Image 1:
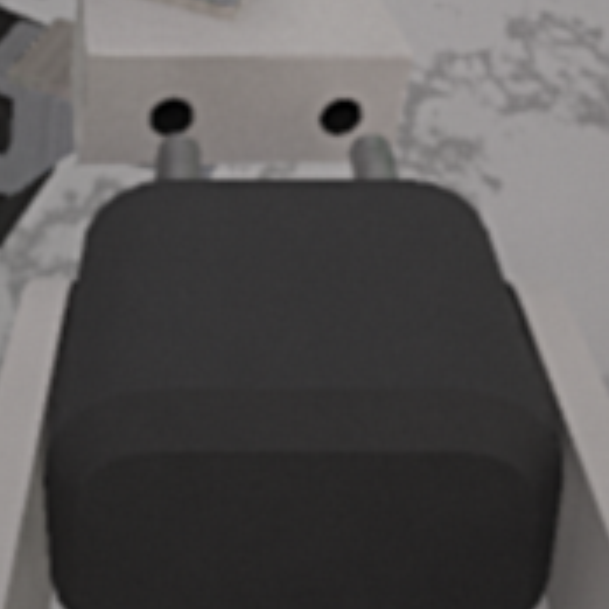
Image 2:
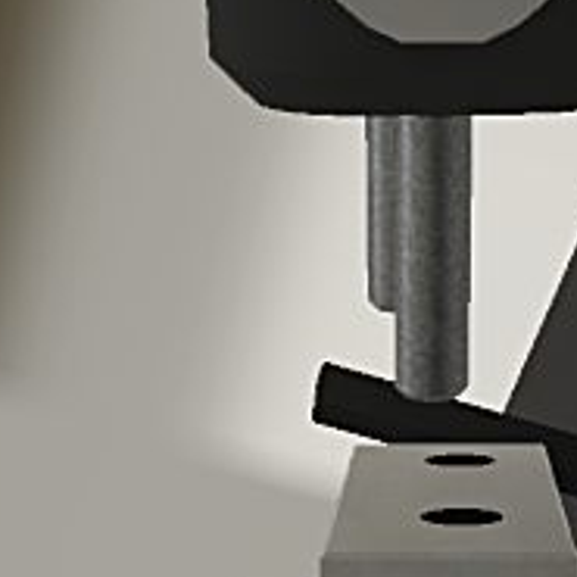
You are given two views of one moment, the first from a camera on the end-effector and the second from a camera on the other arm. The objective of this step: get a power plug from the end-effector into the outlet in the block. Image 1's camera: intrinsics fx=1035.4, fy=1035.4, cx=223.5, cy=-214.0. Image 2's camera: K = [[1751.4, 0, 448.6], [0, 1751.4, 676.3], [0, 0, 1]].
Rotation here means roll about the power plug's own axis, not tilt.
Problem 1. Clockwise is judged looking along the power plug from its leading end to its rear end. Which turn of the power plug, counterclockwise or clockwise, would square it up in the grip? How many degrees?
0 deg
